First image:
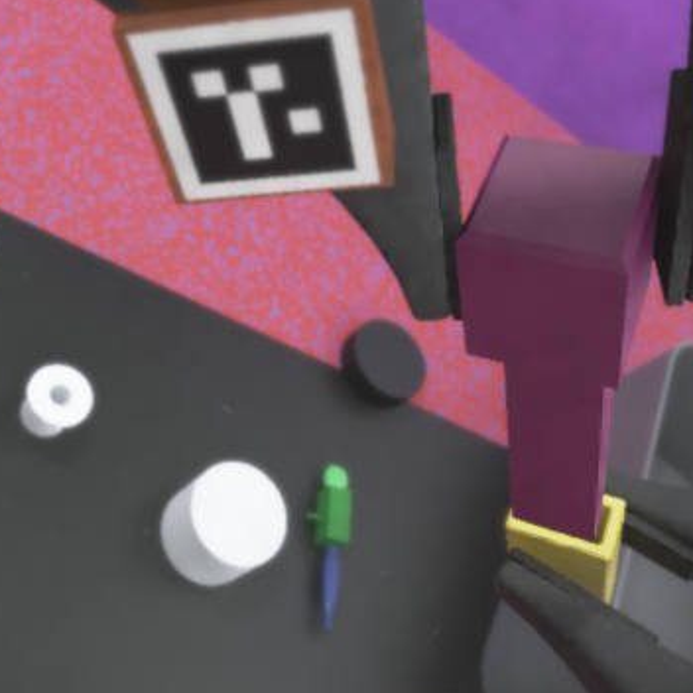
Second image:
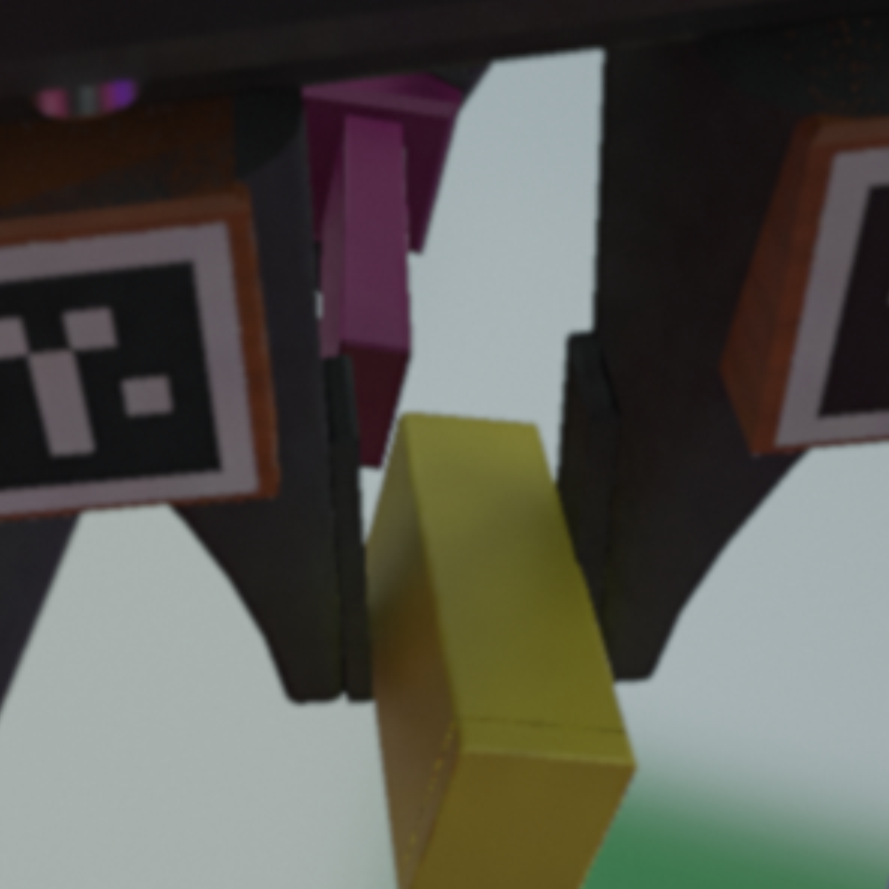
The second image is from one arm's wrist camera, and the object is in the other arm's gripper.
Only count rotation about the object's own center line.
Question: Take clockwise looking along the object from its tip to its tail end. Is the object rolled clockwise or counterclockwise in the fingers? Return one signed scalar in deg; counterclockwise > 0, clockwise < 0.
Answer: 21
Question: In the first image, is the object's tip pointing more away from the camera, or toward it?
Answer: Away
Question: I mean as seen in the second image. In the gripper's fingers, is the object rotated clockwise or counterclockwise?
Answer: Counterclockwise
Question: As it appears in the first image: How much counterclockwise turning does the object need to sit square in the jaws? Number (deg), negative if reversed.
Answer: 21
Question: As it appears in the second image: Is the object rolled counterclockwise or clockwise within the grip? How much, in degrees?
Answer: Counterclockwise, 21 degrees
